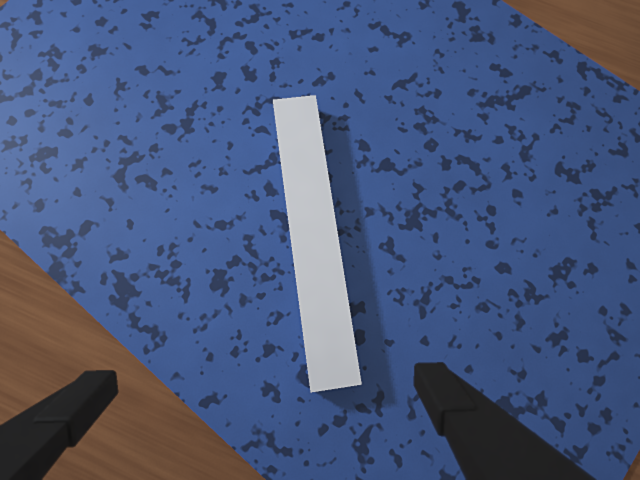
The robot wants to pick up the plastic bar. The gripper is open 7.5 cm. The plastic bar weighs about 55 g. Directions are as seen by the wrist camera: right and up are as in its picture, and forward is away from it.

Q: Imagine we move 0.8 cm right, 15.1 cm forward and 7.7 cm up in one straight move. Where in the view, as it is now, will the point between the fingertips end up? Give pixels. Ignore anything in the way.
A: (310, 173)

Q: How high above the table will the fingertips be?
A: -1.0 cm

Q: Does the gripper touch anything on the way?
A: Yes.

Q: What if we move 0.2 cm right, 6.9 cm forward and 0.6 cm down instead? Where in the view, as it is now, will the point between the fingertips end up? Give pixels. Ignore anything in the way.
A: (293, 337)

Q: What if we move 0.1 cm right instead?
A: (272, 376)

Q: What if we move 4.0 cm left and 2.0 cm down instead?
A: (111, 457)

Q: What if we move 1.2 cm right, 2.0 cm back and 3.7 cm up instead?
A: (311, 232)

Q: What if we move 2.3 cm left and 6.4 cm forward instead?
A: (232, 325)

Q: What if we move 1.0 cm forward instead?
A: (272, 365)

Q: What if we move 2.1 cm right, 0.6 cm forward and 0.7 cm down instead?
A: (347, 396)

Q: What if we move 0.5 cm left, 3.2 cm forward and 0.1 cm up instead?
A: (265, 341)
